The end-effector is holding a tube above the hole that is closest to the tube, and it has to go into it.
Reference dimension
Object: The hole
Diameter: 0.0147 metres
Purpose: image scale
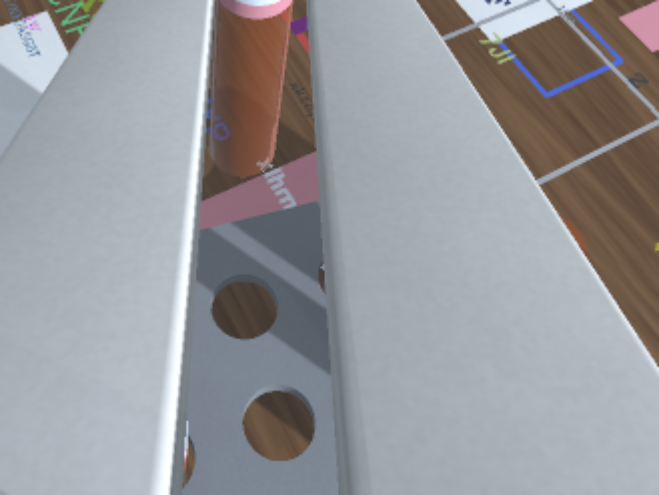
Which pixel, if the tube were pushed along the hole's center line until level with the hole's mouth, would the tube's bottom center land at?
(229, 322)

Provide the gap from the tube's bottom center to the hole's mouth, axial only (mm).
64.6 mm

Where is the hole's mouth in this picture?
(244, 306)

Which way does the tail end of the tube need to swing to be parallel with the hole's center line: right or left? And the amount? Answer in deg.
0°

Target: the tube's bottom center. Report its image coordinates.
(241, 150)

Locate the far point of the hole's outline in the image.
(246, 274)

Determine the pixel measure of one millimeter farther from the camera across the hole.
4.4

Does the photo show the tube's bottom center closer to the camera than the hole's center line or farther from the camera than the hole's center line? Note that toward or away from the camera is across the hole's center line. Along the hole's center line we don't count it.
closer

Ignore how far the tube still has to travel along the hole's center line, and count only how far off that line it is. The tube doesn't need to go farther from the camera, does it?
Yes, it does.

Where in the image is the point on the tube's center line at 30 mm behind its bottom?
(250, 42)
